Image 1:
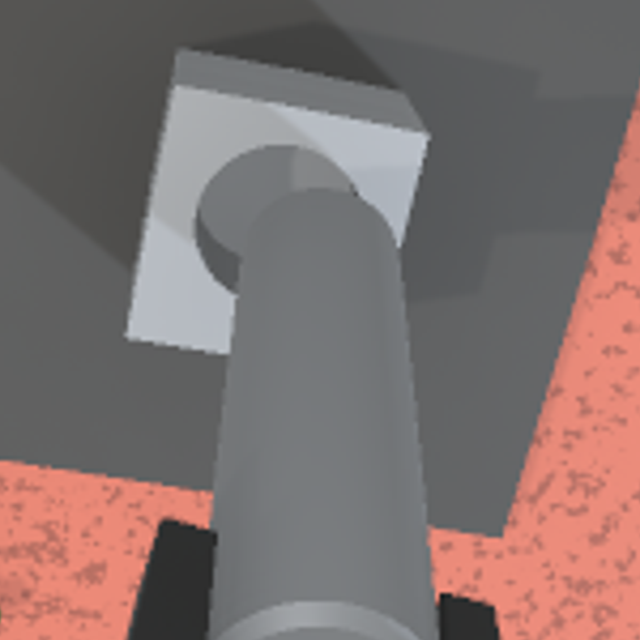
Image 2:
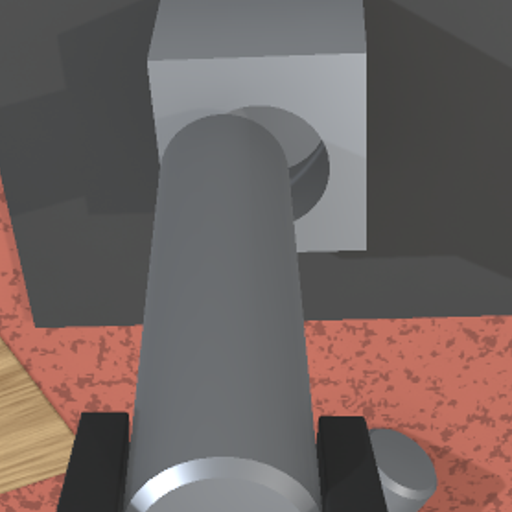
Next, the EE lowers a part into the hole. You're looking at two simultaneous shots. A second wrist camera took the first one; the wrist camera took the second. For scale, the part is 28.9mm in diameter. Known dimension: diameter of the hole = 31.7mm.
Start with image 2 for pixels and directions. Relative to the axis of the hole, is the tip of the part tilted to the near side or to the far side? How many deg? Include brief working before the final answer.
Tip at (224, 172)
50 mm back along its center line: (224, 280)
If it were straight, that would be at (211, 304)
The difference has a component of 23.5 px to the near side
At about 4.23 px/mm, that's 23.5 / 4.23 = 5.6 mm
Its back end leans asin(5.6 / 50) = 6° that way, so its tip points to the far side
Answer: 6 degrees to the far side
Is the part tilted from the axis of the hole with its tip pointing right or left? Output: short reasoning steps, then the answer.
Tip at (224, 172)
50 mm back along its center line: (224, 280)
If it were straight, that would be at (211, 304)
The difference has a component of 10.9 px right
At about 5.17 px/mm, that's 10.9 / 5.17 = 2.1 mm
Its back end leans asin(2.1 / 50) = 2° that way, so its tip points left
Answer: Left
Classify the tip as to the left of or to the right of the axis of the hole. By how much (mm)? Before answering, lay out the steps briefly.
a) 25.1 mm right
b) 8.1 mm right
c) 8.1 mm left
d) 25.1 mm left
Tip at (224, 172), hole at (260, 169)
Gap along the axis ≈ 5.7 mm
Pushed straight in, it lands at (225, 159)
Its miss has a component of 35.6 px left
Scale that way ≈ 4.37 px/mm
Offset = 35.6 / 4.37 = 8.1 mm
Answer: c
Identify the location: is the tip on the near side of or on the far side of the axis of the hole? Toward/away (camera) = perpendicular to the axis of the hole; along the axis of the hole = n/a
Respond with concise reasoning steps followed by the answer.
Image 2: tip at (224, 172), hole at (260, 169)
Image 1: tip at (320, 257), hole at (279, 226)
Let g be the gap along the axis, d the offset away from image 2's camera, and s the offset to the right in image 2
s ≈ -8.2 mm
In image 2 it looks 1.3 mm out along the axis: 0.5 g + 0.87 d + 0.02 s = 1.3
In image 1 it looks 6.8 mm out along the axis: 0.3 g - 0.83 d - 0.46 s = 6.8
Solving: g = 5.7 mm, d = -1.6 mm
Answer: Near side
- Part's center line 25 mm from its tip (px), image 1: (319, 315)
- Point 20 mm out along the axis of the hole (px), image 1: (285, 260)
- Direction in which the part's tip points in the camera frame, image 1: [-0.03, -0.59, 0.80]
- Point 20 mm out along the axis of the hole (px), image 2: (258, 216)
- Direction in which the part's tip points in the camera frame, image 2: [-0.03, -0.59, 0.80]
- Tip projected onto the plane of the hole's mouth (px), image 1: (317, 247)
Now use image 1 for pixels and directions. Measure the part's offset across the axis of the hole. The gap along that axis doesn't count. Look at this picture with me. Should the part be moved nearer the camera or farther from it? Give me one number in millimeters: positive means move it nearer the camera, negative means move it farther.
+5.6 mm
